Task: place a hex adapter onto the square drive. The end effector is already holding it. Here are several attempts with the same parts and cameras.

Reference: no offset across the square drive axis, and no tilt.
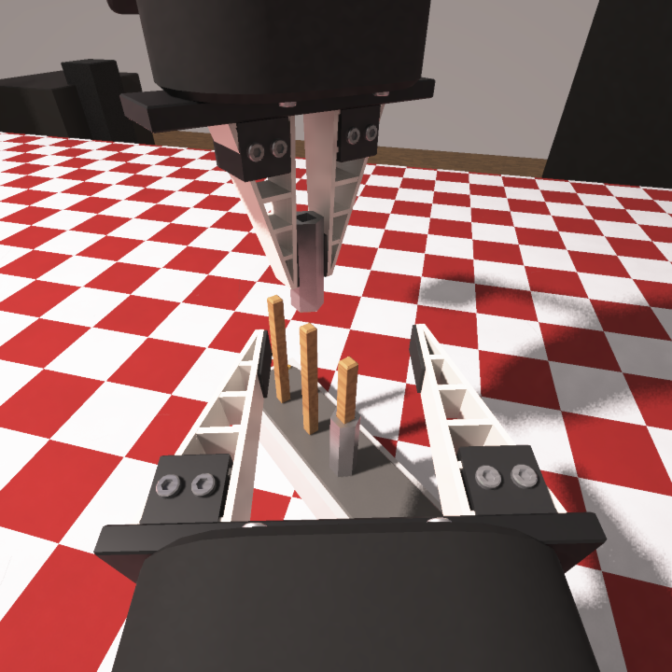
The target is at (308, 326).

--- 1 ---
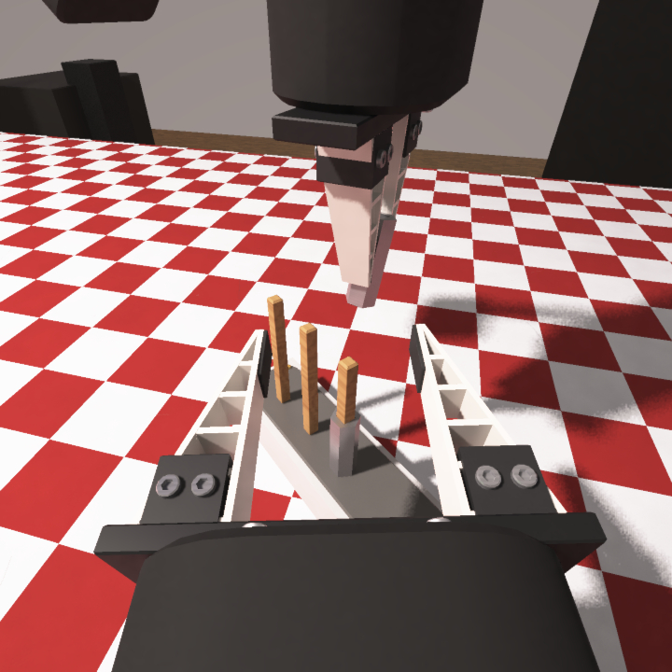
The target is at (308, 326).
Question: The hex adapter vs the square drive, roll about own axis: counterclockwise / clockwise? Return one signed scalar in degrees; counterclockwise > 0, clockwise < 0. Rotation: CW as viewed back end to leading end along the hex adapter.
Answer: +26.3

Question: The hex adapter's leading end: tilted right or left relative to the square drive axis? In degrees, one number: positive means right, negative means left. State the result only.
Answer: -9.3

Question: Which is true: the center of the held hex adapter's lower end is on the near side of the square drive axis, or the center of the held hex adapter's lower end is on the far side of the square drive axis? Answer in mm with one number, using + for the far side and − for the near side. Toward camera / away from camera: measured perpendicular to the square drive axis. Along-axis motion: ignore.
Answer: +6.9

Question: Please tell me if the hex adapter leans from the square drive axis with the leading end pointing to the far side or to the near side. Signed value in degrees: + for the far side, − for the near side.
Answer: -7.7
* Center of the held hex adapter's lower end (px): (359, 301)
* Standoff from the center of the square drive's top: 9.7 mm

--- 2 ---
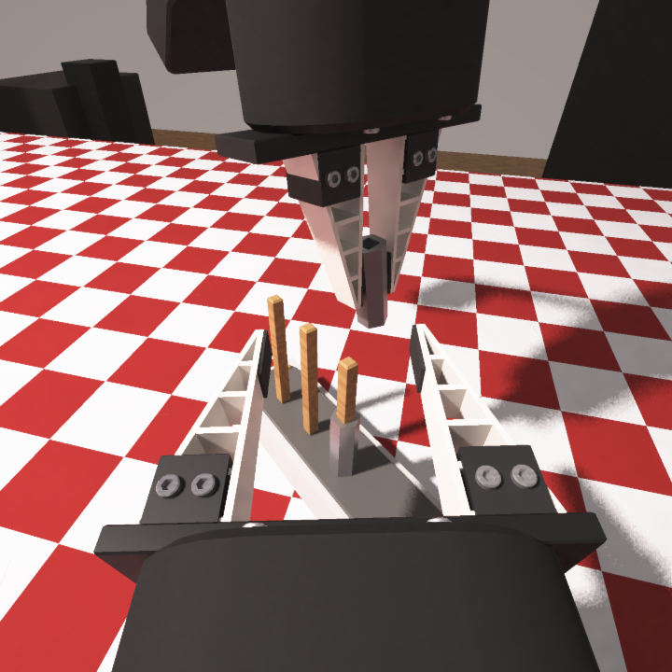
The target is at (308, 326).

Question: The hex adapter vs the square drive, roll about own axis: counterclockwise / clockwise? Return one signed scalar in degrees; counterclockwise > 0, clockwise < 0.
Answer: +3.7

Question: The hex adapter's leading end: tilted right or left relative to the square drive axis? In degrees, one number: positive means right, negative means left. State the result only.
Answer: +6.9

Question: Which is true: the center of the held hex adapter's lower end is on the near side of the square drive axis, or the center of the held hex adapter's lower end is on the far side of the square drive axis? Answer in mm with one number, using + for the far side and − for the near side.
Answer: +3.4

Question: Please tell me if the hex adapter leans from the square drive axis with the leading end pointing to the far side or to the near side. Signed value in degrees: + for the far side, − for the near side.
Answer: +5.5
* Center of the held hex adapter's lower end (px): (372, 319)
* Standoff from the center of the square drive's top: 2.9 mm

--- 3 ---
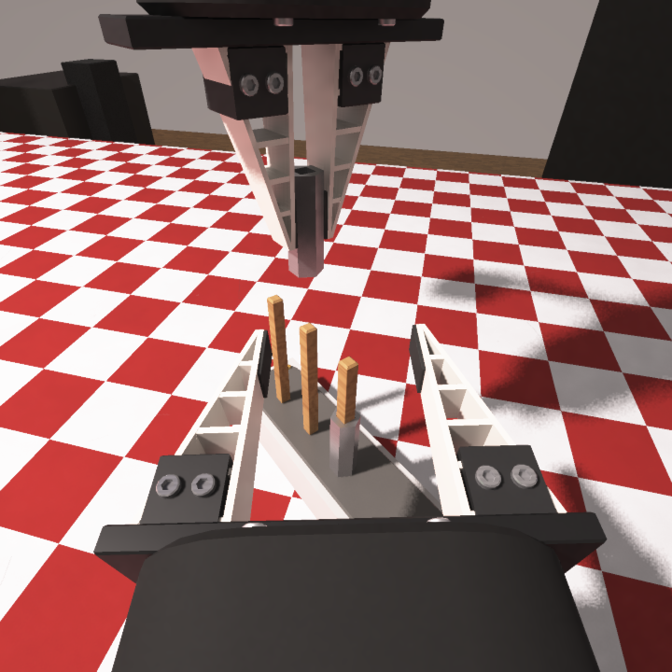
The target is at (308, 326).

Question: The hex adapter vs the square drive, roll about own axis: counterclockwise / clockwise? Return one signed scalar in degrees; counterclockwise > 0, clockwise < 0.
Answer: 0.0

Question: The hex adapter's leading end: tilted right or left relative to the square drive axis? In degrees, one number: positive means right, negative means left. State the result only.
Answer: 0.0

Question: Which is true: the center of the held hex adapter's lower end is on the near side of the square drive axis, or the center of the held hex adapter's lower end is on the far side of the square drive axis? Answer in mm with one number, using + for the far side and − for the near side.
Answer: 0.0

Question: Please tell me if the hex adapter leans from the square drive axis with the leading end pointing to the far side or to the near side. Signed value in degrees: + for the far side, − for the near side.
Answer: -0.1
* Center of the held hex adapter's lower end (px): (306, 270)
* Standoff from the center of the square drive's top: 29.4 mm

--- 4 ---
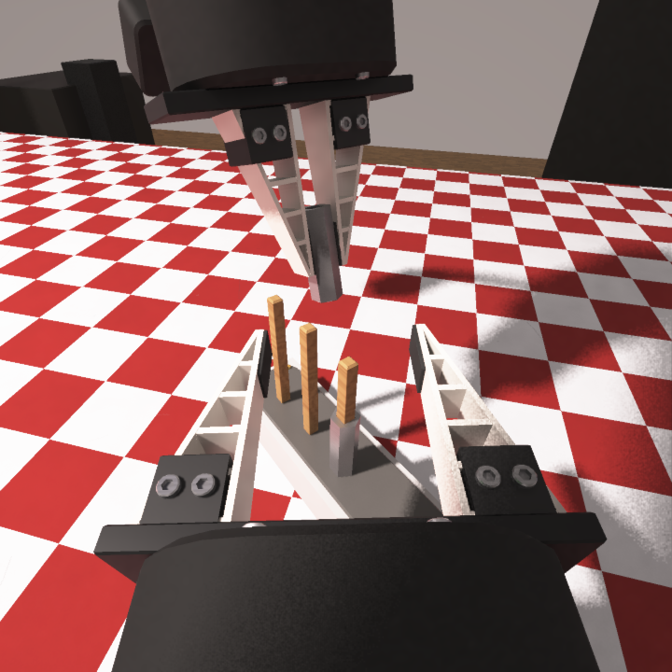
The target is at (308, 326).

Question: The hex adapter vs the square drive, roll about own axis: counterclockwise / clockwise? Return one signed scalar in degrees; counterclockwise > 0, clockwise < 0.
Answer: 0.0

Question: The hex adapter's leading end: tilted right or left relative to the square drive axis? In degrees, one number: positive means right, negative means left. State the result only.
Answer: +8.6

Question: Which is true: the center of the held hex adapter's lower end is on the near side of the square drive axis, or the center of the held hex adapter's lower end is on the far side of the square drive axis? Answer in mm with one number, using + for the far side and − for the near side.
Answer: +6.1

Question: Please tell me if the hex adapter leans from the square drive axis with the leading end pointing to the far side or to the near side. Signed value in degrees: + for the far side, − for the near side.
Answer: -13.2
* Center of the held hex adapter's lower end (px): (327, 297)
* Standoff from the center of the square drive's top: 11.9 mm

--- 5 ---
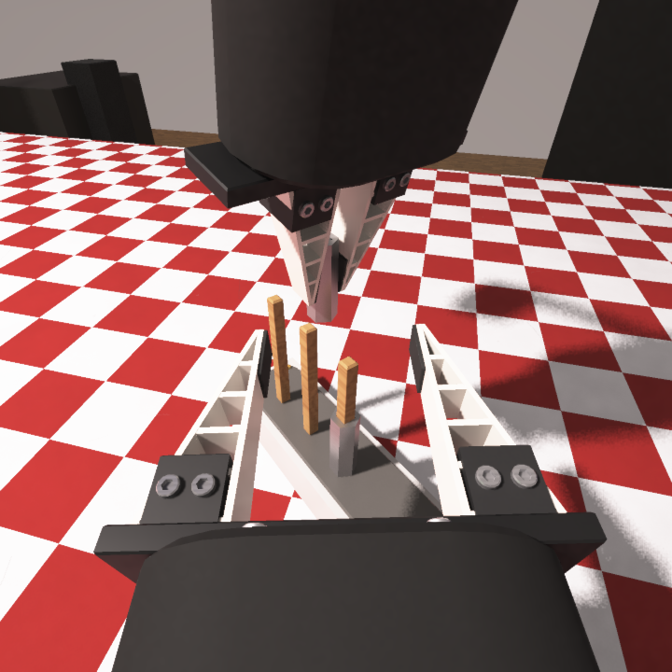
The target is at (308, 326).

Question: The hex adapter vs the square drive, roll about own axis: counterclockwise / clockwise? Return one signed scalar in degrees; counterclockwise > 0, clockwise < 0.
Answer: -1.6

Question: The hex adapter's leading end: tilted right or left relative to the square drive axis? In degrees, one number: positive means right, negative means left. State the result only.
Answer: +0.5

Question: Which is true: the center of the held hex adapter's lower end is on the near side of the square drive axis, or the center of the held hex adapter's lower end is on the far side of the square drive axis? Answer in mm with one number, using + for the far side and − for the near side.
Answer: +8.8

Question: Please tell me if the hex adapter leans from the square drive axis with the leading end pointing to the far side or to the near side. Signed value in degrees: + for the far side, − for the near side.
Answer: +2.7
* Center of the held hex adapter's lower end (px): (322, 314)
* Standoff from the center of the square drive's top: 0.5 mm

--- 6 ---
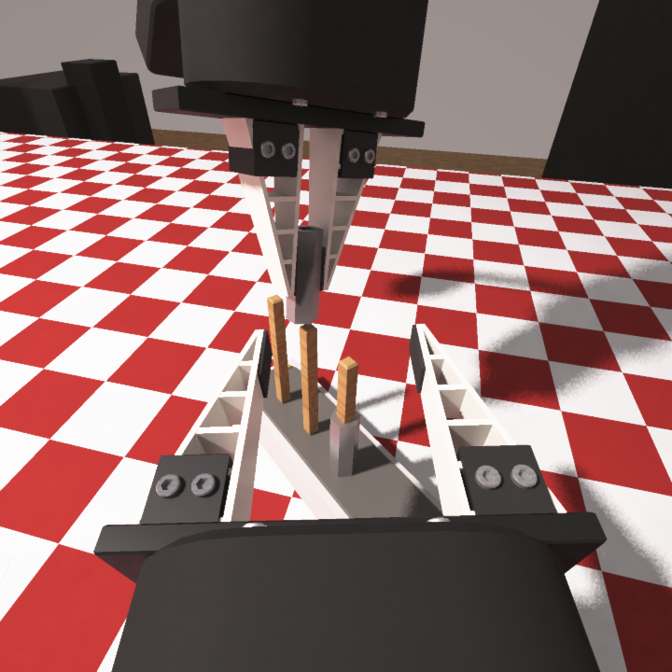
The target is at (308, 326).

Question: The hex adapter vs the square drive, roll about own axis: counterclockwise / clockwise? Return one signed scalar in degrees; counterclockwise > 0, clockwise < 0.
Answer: 0.0

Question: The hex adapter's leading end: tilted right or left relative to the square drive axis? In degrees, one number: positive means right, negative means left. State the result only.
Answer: -4.1

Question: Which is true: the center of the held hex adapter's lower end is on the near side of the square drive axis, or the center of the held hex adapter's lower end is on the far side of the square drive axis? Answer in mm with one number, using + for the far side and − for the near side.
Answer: -2.0

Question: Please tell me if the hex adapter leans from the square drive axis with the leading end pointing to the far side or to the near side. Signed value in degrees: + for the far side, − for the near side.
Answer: -13.5
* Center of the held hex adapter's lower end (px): (302, 318)
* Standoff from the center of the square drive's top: 5.8 mm

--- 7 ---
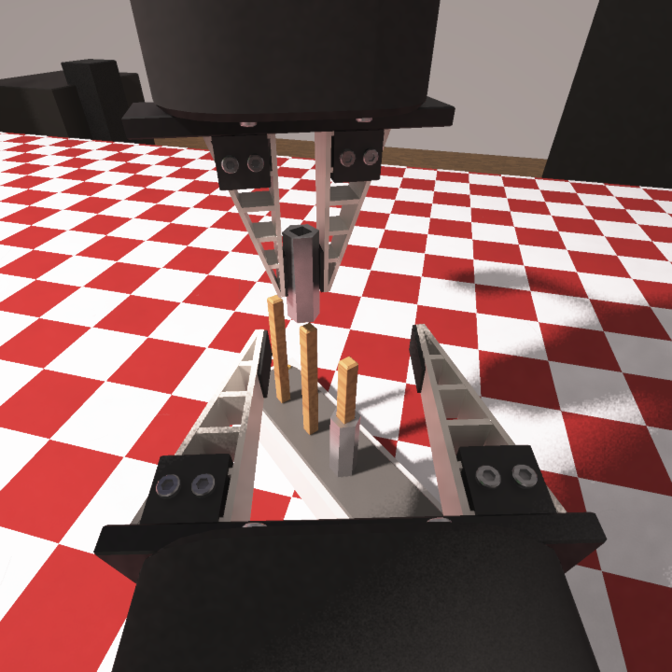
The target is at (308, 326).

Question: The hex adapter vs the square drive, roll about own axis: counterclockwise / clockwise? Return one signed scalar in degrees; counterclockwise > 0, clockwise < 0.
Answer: +2.7

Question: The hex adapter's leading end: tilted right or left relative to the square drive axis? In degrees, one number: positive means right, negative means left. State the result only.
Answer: 0.0

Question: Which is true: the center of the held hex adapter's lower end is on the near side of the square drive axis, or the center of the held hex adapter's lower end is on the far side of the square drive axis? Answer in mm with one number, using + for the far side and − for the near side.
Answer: -0.4

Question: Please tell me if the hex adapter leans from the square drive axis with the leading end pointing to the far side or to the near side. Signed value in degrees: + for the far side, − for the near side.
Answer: 0.0
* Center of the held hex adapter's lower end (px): (303, 314)
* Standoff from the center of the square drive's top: 6.9 mm
